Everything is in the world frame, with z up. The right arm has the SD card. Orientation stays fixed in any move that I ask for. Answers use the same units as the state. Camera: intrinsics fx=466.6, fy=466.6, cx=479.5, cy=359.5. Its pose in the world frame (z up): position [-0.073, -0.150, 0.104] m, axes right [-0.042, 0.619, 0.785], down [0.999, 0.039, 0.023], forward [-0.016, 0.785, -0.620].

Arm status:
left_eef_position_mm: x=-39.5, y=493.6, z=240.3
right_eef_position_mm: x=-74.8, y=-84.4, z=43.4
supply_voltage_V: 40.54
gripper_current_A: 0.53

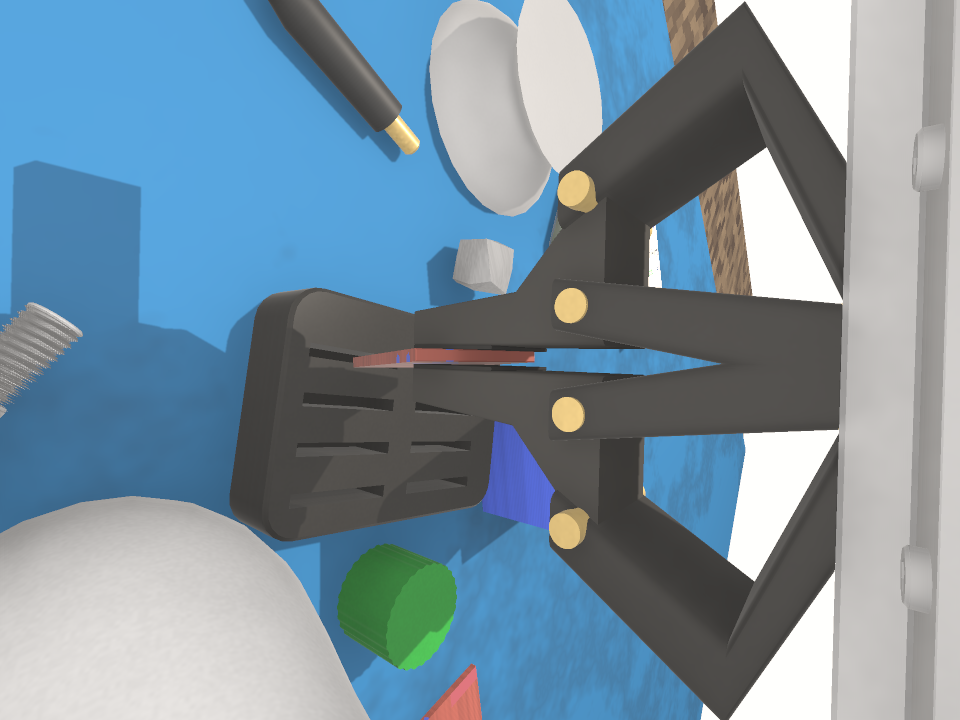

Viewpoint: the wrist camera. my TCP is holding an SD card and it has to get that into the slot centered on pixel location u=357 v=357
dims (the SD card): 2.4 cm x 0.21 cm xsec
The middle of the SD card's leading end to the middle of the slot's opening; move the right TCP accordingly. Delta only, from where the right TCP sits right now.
x=-0.8, y=-6.0, z=-9.4
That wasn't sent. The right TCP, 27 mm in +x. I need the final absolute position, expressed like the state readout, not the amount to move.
x=-47.8, y=-84.4, z=43.4
